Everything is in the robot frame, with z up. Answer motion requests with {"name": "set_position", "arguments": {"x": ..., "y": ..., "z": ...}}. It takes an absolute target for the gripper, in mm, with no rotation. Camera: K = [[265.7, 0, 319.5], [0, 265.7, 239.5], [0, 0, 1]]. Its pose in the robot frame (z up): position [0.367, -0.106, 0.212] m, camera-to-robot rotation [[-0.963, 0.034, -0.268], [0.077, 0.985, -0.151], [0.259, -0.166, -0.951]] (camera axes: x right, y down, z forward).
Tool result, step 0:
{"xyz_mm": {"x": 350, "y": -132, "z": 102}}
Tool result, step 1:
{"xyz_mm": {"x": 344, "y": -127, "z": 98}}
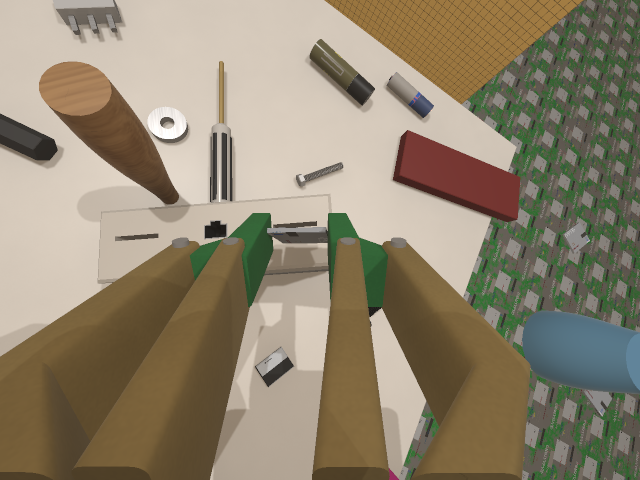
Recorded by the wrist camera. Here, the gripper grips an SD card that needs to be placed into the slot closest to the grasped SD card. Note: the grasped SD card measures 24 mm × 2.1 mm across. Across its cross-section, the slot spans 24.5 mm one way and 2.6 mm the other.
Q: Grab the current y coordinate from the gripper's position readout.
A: -127
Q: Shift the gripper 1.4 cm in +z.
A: {"name": "set_position", "arguments": {"x": 344, "y": -127, "z": 112}}
